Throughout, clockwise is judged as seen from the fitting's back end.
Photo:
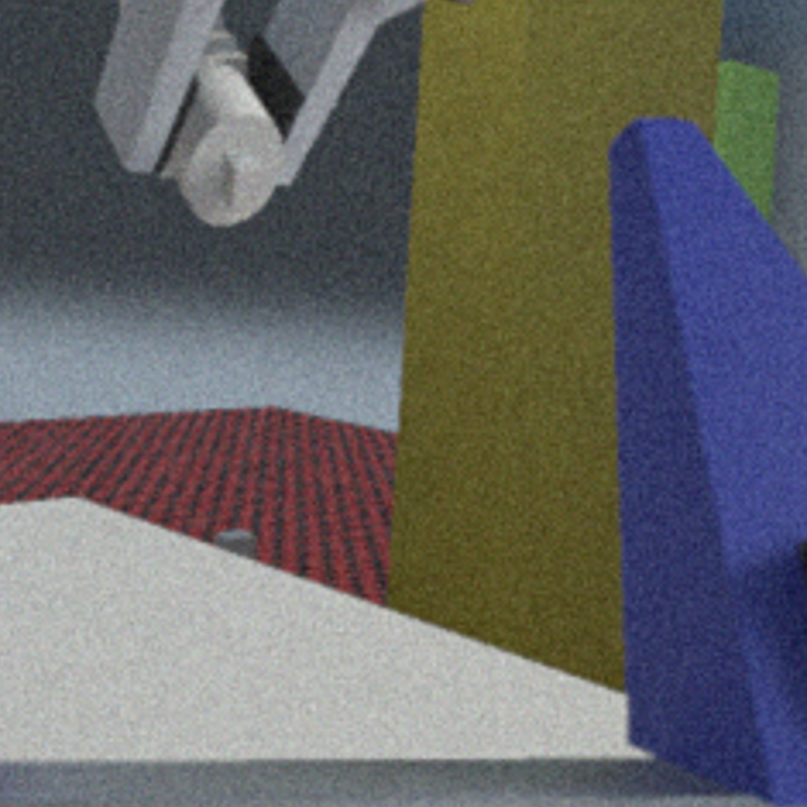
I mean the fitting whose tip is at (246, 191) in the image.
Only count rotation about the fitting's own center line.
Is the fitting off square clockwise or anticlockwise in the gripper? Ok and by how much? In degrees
clockwise, 18°

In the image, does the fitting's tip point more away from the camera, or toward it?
toward

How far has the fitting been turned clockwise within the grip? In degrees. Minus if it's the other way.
18
